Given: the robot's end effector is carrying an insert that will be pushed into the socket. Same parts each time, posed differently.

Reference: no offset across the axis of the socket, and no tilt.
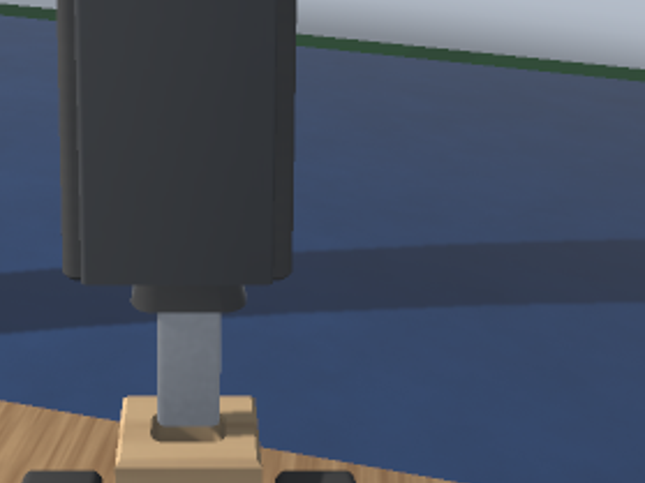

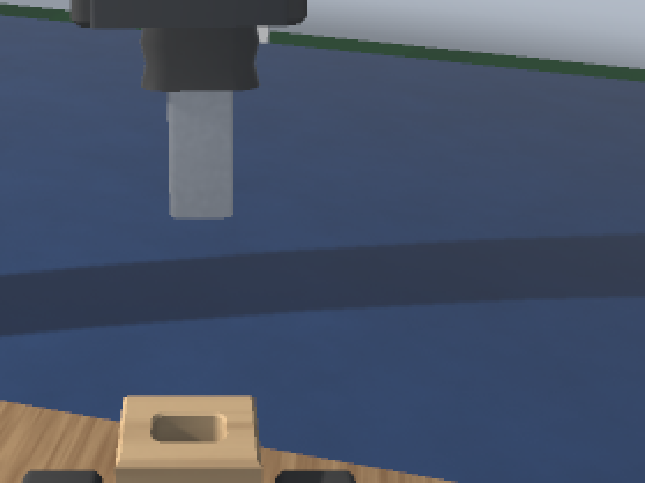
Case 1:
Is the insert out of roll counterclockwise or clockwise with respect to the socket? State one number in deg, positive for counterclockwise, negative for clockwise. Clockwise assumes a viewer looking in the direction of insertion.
0.0
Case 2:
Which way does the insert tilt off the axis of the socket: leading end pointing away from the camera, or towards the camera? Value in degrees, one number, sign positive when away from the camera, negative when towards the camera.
-1.6
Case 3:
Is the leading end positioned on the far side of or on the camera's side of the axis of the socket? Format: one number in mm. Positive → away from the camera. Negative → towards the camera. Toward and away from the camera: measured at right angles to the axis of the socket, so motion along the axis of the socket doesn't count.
0.5
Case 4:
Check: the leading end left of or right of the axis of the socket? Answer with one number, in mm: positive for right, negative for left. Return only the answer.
1.1
